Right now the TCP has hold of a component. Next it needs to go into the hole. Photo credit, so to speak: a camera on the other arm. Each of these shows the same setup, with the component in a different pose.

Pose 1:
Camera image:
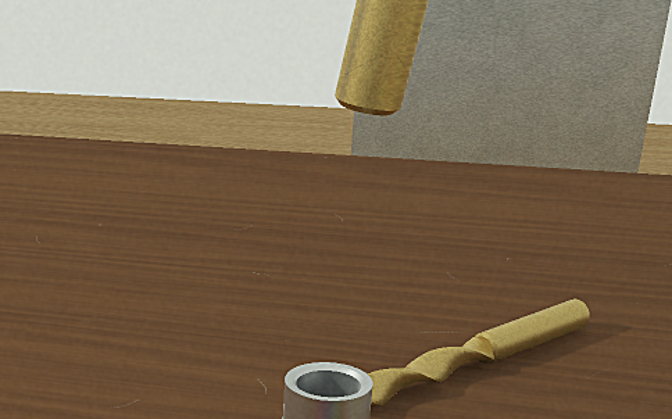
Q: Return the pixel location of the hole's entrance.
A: (328, 380)
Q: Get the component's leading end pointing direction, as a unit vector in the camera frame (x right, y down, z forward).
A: [-0.14, 0.87, 0.47]
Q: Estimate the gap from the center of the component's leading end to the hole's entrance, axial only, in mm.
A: 51.5 mm

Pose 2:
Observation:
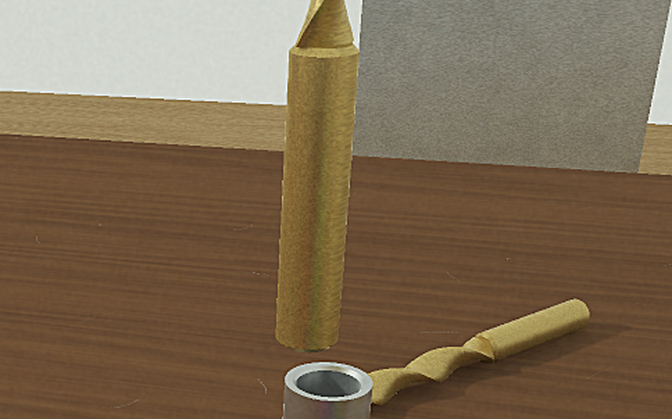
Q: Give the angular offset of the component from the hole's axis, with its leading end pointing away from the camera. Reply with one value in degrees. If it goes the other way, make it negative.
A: 0
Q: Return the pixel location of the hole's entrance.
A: (328, 380)
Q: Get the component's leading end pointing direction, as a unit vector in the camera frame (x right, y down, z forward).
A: [0.02, 0.88, 0.47]
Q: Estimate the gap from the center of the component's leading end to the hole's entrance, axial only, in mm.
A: 8.4 mm

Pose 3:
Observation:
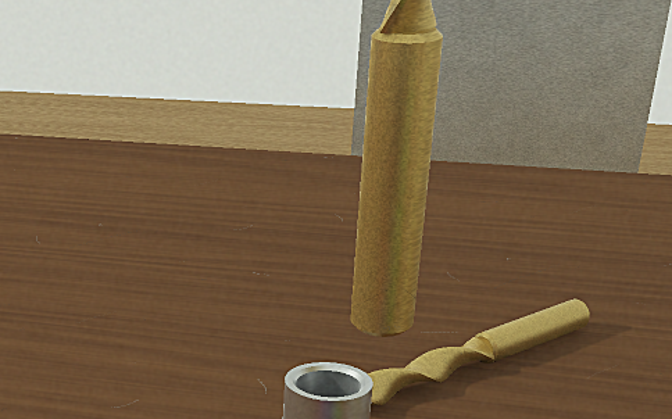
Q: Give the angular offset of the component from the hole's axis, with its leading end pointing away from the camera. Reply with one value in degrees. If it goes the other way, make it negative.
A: 2
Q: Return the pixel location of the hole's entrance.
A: (328, 380)
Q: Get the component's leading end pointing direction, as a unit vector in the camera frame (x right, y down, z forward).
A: [0.03, 0.87, 0.50]
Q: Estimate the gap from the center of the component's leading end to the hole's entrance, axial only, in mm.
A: 10.4 mm

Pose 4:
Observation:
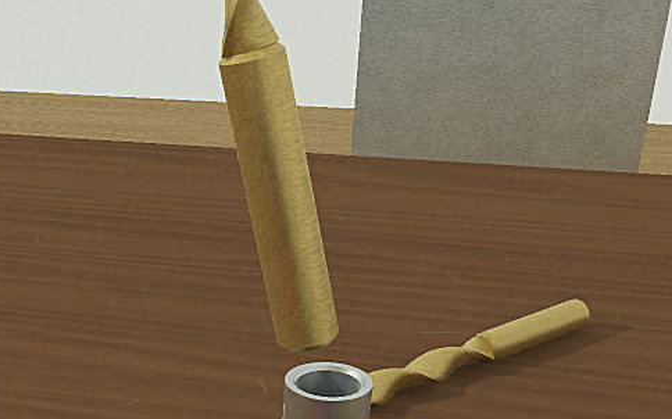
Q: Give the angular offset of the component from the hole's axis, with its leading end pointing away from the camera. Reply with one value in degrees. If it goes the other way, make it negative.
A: -2
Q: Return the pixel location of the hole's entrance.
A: (328, 380)
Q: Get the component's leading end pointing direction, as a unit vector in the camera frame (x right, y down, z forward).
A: [0.25, 0.89, 0.39]
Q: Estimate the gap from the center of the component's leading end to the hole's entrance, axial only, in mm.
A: 8.8 mm

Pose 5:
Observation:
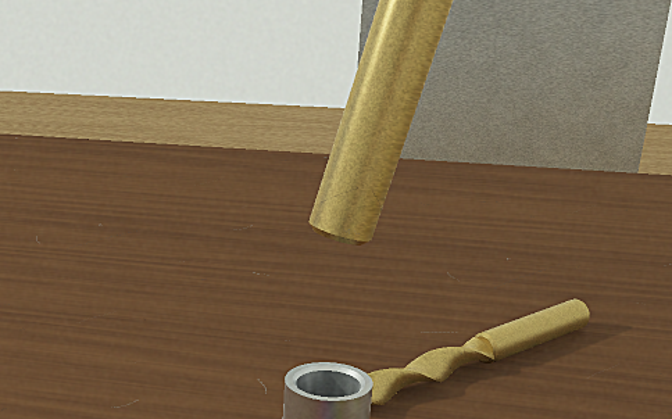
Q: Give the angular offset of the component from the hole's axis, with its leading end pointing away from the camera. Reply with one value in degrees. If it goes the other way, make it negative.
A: -8
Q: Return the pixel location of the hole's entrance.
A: (328, 380)
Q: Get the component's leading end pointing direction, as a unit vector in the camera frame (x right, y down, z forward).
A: [-0.24, 0.90, 0.37]
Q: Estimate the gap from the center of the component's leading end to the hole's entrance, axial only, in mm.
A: 29.3 mm
